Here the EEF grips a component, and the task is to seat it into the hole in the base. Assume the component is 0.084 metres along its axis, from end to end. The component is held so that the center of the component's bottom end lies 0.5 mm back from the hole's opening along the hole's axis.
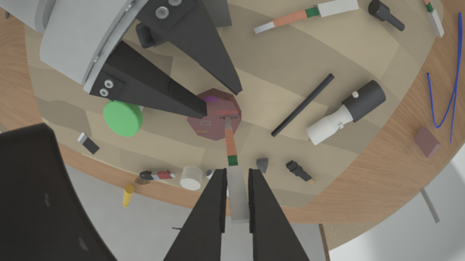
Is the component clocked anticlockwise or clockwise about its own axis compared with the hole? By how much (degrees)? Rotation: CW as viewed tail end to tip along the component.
Can't tell exactly from this view: somewhere between 40° clockwise and 15° anticlockwise. I'd look again from closer, or from another side.
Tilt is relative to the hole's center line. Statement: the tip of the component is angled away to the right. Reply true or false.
false
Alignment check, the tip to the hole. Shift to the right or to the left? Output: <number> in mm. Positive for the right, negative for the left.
-1.0
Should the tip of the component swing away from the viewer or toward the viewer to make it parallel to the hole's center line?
Away
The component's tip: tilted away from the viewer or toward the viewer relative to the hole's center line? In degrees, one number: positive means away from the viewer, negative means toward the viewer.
-6
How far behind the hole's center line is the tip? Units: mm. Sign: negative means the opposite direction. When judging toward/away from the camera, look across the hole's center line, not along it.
-0.8
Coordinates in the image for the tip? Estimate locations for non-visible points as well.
(227, 118)
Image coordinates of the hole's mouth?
(226, 118)
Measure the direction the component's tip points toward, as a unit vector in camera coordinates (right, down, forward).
[-0.12, -0.71, 0.69]
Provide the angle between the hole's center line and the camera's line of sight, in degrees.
35
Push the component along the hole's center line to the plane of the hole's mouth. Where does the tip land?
(227, 117)
